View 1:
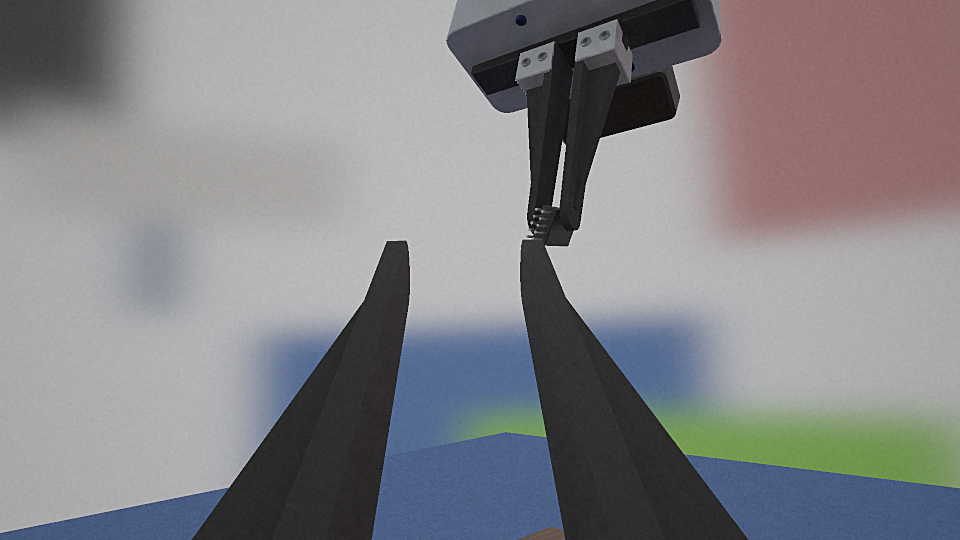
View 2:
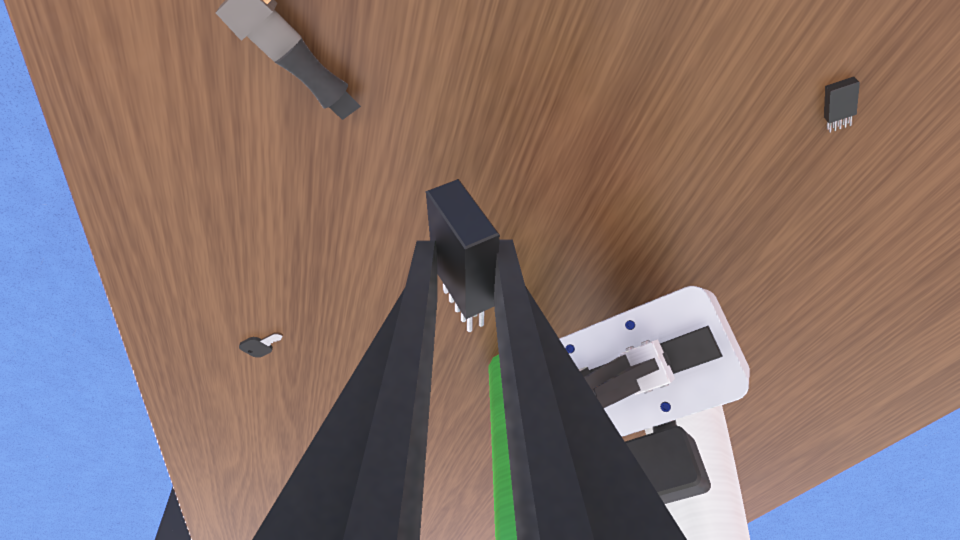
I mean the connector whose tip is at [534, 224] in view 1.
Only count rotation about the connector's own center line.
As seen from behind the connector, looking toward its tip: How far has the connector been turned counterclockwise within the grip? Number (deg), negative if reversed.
27

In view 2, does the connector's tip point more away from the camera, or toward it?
Away

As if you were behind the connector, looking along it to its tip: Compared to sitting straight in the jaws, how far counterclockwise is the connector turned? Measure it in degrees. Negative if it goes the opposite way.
27
